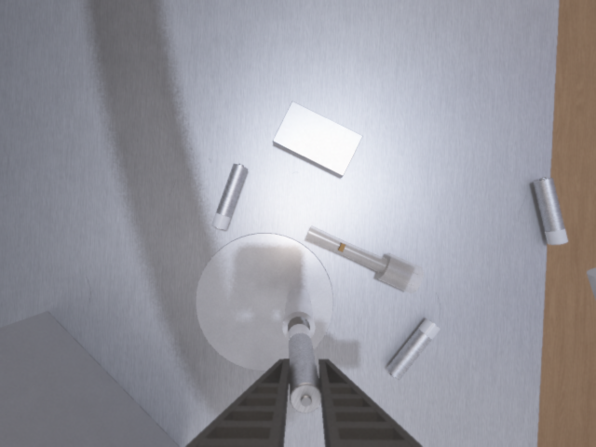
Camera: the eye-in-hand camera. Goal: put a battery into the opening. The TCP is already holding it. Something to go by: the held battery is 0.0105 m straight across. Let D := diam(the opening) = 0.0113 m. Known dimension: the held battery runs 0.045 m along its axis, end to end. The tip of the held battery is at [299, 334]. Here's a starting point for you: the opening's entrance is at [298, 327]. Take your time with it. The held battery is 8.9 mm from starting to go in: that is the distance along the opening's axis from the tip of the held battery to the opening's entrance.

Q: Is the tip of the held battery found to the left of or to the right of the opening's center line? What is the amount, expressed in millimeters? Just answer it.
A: right, 0.2 mm
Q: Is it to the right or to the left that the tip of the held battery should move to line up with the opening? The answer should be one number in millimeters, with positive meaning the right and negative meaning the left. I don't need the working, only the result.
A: -0.2
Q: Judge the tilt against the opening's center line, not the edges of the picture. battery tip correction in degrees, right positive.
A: 2
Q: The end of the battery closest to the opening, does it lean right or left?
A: It leans left.
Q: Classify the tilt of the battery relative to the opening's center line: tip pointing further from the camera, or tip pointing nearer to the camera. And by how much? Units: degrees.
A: nearer, 5 degrees
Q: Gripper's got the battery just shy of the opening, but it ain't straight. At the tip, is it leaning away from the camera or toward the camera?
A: Toward
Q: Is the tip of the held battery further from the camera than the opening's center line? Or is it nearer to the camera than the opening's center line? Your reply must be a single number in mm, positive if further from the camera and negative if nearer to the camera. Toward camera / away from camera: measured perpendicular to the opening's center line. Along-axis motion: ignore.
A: -0.1
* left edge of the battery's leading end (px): [288, 334]
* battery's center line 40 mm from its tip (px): [305, 390]
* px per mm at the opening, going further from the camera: 2.0
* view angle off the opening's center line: 20 degrees
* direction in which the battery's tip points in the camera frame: [-0.05, -0.10, 0.99]
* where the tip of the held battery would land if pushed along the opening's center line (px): [299, 327]
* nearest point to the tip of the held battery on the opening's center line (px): [298, 334]
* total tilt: 6 degrees
